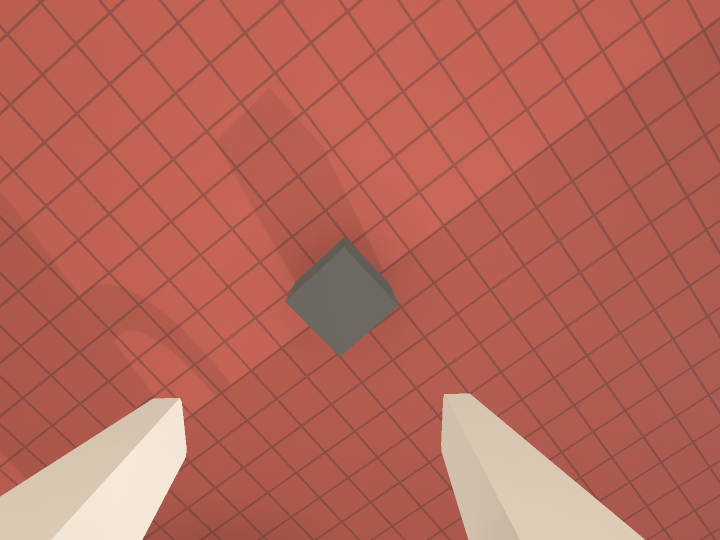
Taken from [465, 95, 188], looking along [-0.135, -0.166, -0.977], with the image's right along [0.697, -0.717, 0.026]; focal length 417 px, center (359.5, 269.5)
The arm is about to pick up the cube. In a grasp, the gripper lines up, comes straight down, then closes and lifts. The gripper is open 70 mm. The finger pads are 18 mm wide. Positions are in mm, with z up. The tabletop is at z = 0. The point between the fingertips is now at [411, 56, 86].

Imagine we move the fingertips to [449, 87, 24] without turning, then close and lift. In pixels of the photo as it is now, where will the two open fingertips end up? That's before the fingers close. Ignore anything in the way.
[246, 222] and [425, 221]

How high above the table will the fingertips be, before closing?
24 mm

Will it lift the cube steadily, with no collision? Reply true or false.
false

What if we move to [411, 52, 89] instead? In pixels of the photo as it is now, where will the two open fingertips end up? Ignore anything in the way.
[192, 440] and [454, 436]

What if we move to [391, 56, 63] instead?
[172, 425] and [383, 421]

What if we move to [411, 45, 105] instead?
[193, 503] and [493, 496]

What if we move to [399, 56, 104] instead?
[121, 504] and [421, 497]

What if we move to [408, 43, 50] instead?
[246, 397] and [438, 394]
